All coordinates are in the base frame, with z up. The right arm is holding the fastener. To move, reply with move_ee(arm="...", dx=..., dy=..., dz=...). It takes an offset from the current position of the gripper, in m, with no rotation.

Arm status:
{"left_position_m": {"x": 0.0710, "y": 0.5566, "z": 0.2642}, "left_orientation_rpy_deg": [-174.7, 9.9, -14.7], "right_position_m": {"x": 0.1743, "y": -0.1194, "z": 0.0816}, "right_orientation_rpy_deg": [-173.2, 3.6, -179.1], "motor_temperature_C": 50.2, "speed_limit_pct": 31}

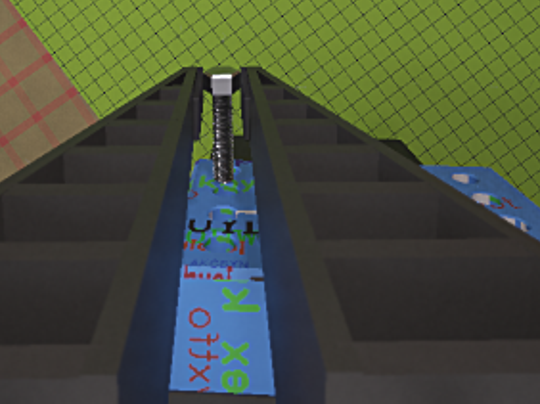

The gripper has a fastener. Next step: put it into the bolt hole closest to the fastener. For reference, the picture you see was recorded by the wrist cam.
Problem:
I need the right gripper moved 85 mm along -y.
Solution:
move_ee(arm="right", dx=0.0000, dy=-0.0850, dz=0.0000)

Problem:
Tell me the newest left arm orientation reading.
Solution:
[-174.7, 9.9, -14.7]
